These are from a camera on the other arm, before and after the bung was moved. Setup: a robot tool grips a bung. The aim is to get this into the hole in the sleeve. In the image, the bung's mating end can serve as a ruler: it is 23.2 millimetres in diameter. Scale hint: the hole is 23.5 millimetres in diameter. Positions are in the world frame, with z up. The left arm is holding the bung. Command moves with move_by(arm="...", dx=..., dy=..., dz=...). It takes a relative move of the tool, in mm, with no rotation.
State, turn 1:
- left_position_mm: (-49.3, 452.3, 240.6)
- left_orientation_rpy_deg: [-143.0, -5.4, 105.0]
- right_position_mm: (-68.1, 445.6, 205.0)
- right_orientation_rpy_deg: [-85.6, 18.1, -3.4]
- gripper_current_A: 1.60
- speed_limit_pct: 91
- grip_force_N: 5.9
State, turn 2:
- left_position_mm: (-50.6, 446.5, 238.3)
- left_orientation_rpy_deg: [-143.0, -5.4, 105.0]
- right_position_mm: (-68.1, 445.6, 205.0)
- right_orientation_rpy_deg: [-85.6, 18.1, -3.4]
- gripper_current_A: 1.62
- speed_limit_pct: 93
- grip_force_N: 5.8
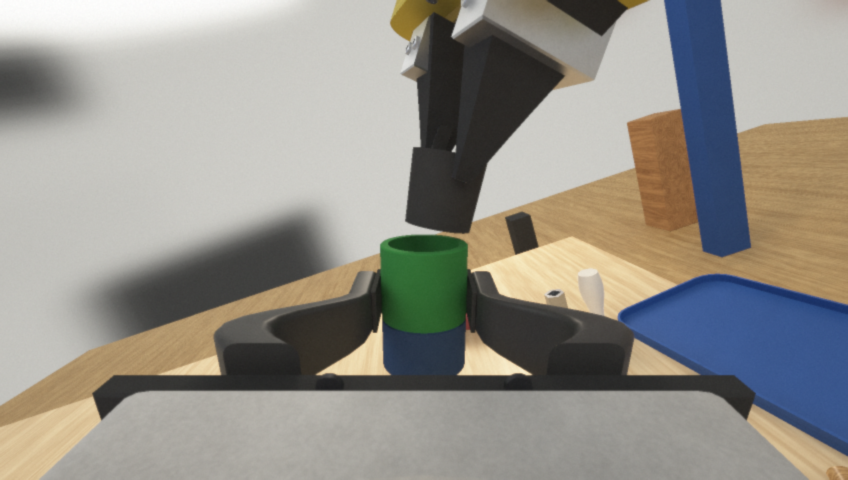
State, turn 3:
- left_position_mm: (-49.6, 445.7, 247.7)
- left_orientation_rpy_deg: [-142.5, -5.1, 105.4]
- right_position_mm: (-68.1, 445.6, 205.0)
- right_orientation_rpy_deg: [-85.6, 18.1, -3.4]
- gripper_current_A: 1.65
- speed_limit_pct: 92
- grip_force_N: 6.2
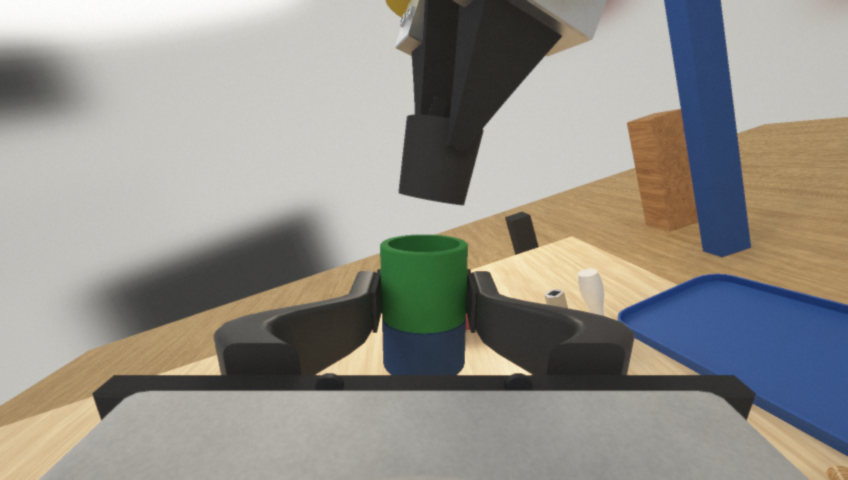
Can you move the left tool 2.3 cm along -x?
move_by(arm="left", dx=-23.0, dy=0.0, dz=0.0)
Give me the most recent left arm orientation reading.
[-142.5, -5.1, 105.4]
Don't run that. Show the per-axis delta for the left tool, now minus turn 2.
(1.0, -0.8, 9.4)
